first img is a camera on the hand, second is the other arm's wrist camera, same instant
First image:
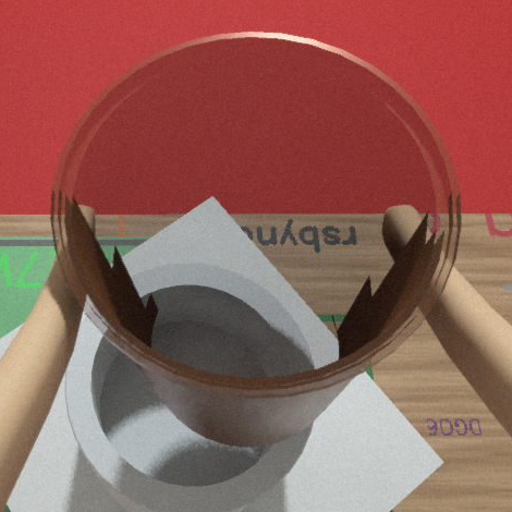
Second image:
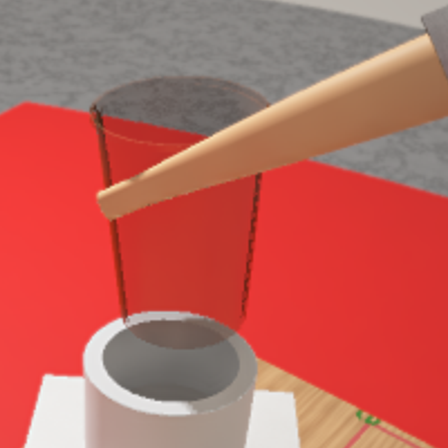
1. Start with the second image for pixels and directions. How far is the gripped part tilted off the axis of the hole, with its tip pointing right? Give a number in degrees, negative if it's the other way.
3
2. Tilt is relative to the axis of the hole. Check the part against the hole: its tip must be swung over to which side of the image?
Left
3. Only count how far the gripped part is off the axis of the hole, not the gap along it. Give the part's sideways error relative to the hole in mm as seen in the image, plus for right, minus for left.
+3.0 mm
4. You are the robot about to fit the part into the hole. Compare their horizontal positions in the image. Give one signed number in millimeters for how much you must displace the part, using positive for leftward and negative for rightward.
+3.0 mm
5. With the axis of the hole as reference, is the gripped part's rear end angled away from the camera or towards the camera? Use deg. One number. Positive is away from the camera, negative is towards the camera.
-4
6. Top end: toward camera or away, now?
toward
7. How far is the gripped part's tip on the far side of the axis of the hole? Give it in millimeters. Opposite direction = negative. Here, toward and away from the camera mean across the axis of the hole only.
11.9
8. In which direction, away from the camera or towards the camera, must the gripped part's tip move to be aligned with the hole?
Towards
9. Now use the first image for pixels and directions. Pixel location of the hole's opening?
[190, 379]
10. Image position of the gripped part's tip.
[243, 345]
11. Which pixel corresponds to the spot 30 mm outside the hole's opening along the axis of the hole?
[196, 344]
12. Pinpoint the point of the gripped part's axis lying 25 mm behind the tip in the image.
[244, 309]
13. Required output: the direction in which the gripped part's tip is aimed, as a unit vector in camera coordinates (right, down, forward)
[0.09, 0.47, 0.88]
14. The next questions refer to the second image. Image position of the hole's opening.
[171, 358]
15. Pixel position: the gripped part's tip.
[183, 308]
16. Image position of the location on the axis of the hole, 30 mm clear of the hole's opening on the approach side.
[176, 283]
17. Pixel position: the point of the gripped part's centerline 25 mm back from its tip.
[183, 247]
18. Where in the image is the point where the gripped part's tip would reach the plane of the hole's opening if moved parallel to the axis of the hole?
[181, 338]
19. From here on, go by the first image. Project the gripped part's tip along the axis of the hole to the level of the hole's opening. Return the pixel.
[238, 359]
